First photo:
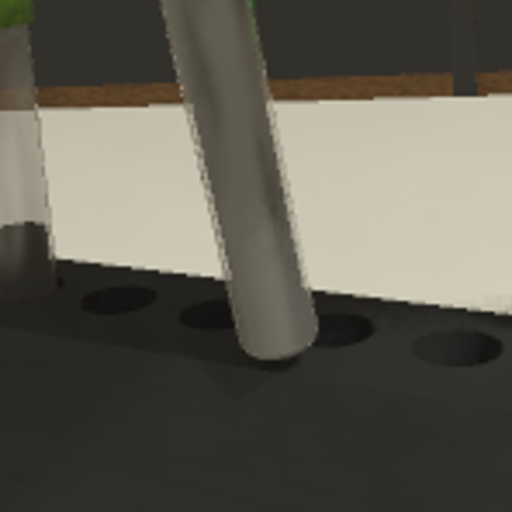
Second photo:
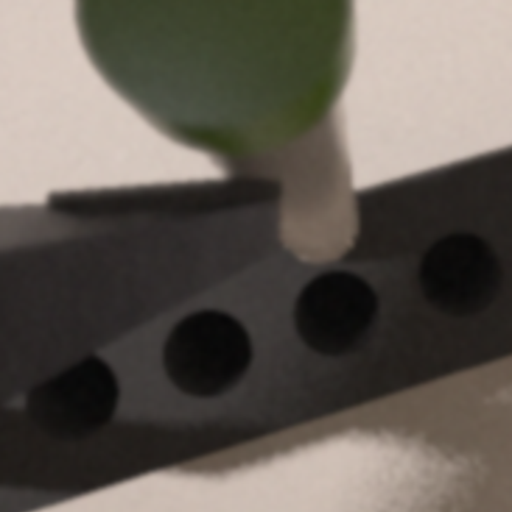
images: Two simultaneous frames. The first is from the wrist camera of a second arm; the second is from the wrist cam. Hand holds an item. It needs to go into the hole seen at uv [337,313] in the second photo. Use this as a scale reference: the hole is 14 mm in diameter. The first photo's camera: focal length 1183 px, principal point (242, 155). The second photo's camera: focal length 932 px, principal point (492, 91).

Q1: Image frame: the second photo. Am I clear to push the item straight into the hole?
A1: No. Swing the item's back end 10° down in the image, pivoting on its tip. Shift the item 0.0026 m right and 0.0143 m down in the image. Then push it straight in.

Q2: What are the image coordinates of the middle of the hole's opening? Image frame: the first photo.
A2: (331, 329)

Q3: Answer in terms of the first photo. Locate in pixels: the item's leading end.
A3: (279, 339)

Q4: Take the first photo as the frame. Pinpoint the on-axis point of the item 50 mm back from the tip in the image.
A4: (210, 22)

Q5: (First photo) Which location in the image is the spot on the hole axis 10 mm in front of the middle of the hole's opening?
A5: (328, 270)

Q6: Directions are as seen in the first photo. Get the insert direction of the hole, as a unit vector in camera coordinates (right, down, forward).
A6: [0.08, 0.97, 0.24]

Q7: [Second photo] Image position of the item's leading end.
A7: (320, 225)

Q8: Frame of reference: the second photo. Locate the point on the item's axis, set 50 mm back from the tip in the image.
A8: (295, 170)

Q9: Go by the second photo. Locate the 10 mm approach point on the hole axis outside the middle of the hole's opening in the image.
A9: (335, 323)

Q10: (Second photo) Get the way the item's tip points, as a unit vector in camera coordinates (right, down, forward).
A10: [-0.12, 0.26, 0.96]

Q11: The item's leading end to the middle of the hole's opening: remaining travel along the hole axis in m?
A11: 0.0039 m

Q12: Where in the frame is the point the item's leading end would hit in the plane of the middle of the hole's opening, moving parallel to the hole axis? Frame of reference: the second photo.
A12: (321, 224)

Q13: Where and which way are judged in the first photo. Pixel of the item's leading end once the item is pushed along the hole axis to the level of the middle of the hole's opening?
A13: (281, 364)
